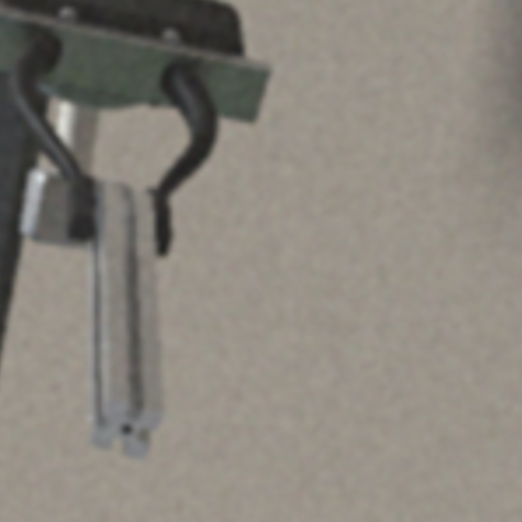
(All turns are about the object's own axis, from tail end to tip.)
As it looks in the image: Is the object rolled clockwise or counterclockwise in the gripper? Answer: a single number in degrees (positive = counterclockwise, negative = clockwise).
-7
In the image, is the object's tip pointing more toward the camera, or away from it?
toward
